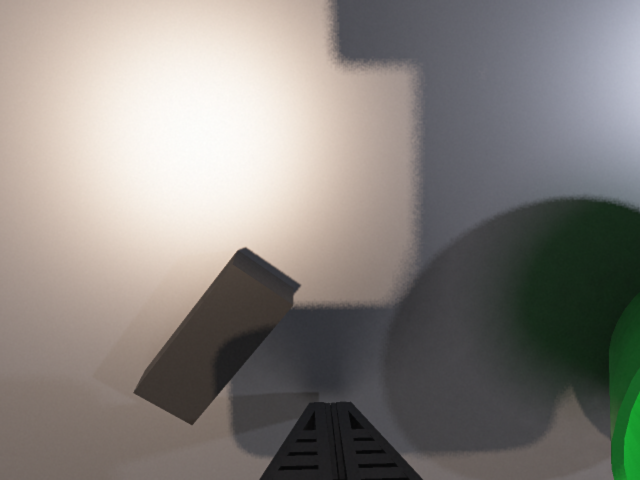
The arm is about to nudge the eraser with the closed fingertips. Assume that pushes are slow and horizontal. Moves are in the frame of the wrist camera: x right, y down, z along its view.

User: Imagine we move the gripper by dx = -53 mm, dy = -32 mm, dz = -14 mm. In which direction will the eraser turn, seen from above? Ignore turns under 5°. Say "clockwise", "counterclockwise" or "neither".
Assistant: clockwise

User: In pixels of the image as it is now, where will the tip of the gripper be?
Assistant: (158, 325)

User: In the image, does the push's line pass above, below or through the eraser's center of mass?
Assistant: Below it

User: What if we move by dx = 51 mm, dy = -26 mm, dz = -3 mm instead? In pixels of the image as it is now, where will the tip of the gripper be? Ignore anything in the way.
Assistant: (485, 337)

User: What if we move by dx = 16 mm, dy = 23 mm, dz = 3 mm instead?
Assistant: (376, 477)
